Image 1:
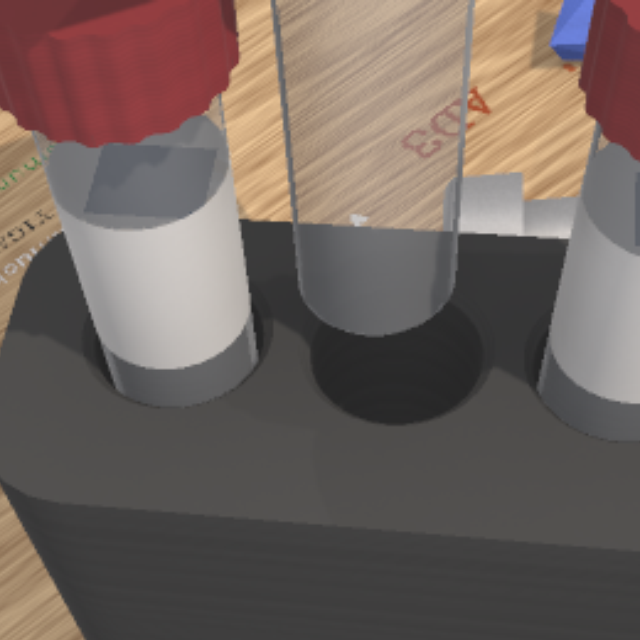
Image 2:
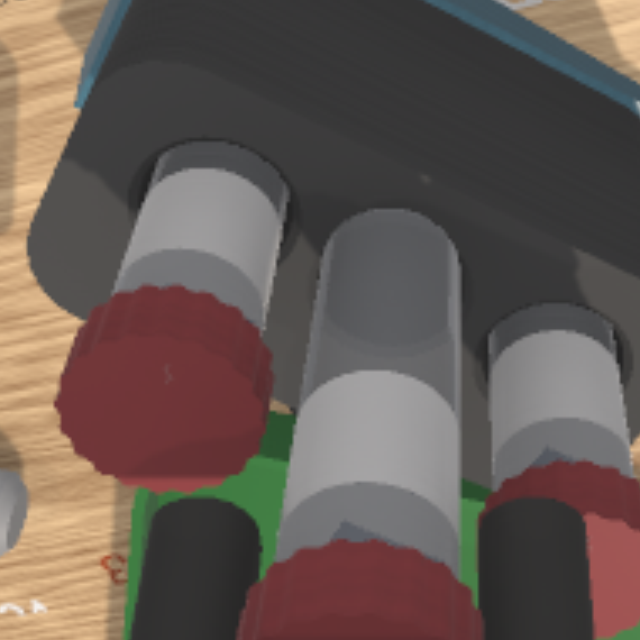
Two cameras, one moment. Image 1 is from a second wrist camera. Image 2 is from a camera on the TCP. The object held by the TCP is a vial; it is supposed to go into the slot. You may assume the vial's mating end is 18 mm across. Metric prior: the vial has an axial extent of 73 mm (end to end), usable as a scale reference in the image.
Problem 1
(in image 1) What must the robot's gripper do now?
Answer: Swing the vial's tail end 2° closer to the camera, pivoting on its tip. Shift the vial 2.5 mm right and 6.3 mm closer to the camera. Then guide it straight in.

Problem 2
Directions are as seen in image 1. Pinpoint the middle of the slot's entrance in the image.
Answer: (396, 346)

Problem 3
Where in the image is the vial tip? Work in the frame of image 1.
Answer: (376, 283)

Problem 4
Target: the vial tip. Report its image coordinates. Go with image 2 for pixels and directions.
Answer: (391, 264)

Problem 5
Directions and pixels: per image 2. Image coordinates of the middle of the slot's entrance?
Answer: (390, 292)

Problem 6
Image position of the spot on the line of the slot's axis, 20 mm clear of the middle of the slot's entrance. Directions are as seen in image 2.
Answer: (384, 385)

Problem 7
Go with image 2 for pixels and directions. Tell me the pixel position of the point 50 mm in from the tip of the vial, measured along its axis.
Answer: (370, 521)

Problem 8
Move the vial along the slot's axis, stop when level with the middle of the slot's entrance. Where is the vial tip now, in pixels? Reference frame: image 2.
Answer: (391, 251)

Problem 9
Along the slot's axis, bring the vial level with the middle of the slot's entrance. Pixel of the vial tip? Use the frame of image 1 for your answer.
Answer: (376, 304)

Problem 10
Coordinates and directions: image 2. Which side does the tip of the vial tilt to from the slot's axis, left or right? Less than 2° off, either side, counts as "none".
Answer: none
